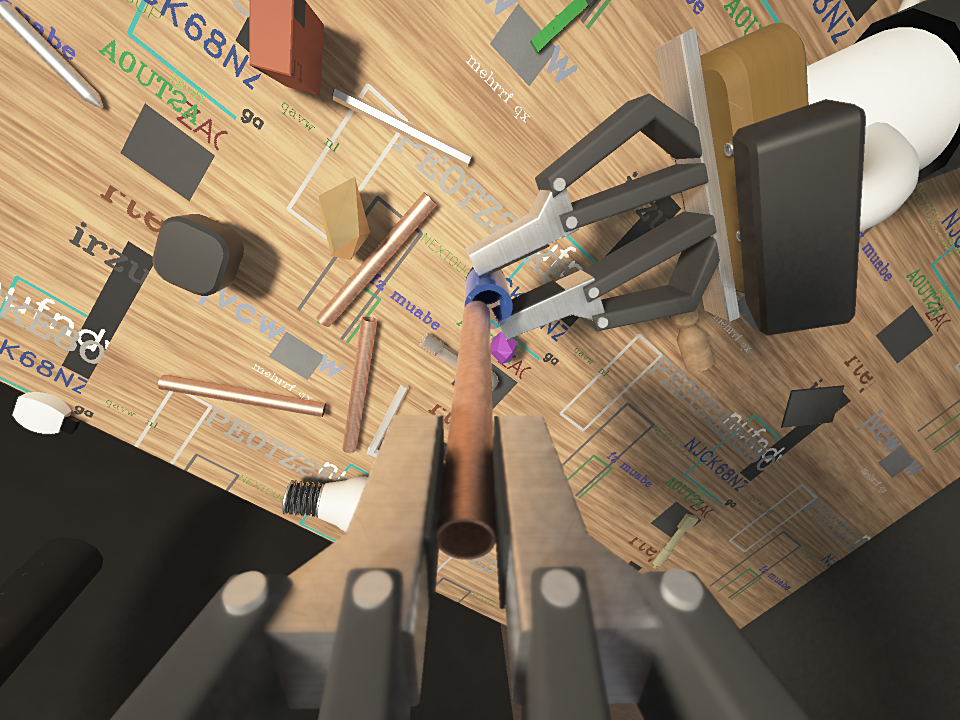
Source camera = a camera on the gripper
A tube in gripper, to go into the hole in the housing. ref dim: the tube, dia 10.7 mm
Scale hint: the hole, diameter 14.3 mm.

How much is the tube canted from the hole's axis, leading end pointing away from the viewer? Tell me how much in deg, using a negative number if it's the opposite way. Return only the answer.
-1.5

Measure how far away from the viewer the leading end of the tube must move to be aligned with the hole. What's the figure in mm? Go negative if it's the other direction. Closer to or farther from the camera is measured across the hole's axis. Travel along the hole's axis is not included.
-2.1

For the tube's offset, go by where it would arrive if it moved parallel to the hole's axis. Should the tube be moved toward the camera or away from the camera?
toward the camera

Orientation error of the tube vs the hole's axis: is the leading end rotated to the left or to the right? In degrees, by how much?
1.8° right

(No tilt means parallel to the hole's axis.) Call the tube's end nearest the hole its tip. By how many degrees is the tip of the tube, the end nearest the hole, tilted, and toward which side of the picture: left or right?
1.8° to the right

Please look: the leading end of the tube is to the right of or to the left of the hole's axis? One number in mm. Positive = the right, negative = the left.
-4.9

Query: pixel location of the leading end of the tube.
[476, 313]

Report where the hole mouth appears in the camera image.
[488, 307]

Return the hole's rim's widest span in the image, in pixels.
35

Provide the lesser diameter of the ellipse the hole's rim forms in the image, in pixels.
33

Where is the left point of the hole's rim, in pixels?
[470, 308]

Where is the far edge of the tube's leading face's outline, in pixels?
[477, 325]

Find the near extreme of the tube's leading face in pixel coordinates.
[475, 300]

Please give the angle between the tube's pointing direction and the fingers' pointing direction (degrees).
2.4

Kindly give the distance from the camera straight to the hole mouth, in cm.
17.0 cm

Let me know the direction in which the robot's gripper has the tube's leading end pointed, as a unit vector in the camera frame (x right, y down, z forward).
[0.01, -0.48, 0.88]

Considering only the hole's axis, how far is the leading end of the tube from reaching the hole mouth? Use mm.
0.4 mm

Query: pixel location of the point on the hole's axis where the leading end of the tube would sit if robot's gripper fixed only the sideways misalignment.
[488, 307]

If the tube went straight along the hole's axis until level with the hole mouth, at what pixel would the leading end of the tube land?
[476, 313]
